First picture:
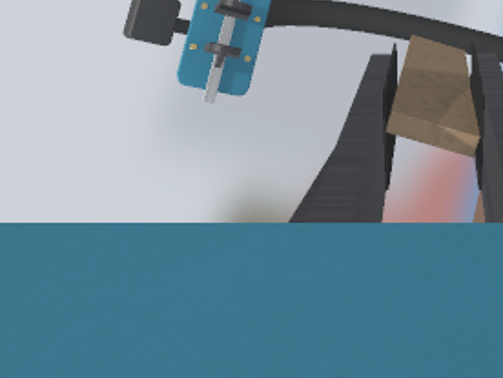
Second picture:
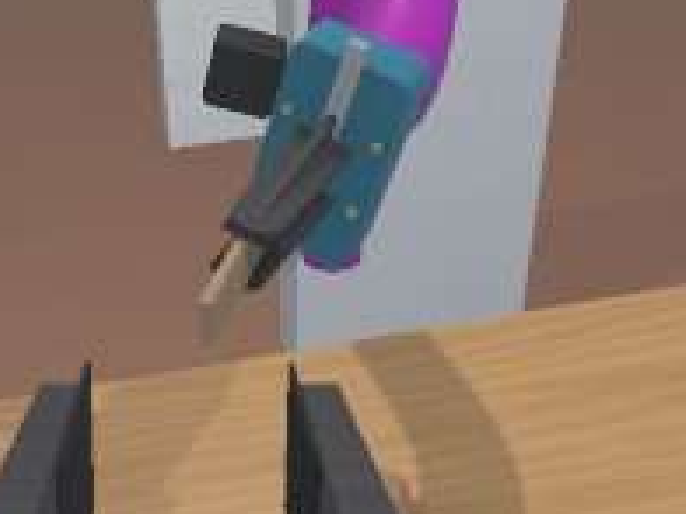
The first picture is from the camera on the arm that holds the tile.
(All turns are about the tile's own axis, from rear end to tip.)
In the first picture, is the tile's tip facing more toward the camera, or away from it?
away
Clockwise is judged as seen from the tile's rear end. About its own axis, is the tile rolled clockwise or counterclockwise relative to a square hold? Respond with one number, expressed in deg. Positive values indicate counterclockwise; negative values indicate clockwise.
-17
